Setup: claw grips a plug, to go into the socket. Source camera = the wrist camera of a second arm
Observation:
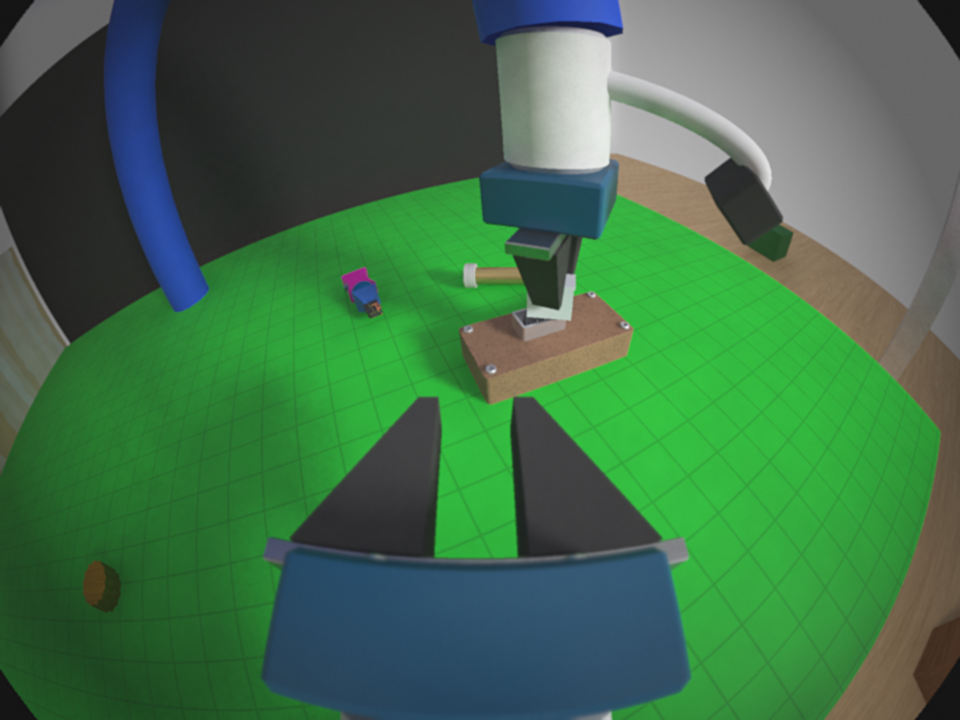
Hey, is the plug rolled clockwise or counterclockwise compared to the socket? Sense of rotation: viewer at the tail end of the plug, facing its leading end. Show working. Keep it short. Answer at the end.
Across its leading end, its midline runs from (528, 310) to (571, 313)
Matched to the socket, that would run from (530, 317) to (567, 306)
So it's rolled about 33° clockwise
So: Clockwise
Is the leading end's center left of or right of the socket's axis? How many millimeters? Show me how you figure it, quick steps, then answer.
Leading end at (549, 312), socket at (539, 313)
Gap along the axis ≈ 2.4 mm
Pushed straight in, it lands at (549, 315)
Its miss has a component of 10.4 px right
Scale that way ≈ 1.58 px/mm
Offset = 10.4 / 1.58 = 6.6 mm
So: Right, 6.6 mm
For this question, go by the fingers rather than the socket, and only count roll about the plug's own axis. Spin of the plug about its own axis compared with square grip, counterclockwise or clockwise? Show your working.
Across its leading end, its midline runs from (528, 310) to (571, 313)
Square in the fingers, that would run from (529, 307) to (570, 316)
So it's rolled about 14° counterclockwise
So: Counterclockwise
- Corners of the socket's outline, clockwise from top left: (514, 313), (552, 302), (563, 314), (524, 326)
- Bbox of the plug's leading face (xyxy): [527, 303, 571, 320]
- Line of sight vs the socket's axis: 54°
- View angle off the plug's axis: 54°
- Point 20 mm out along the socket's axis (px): (539, 287)
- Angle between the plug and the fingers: 0°
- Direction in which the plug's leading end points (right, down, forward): [0.08, 0.73, 0.68]
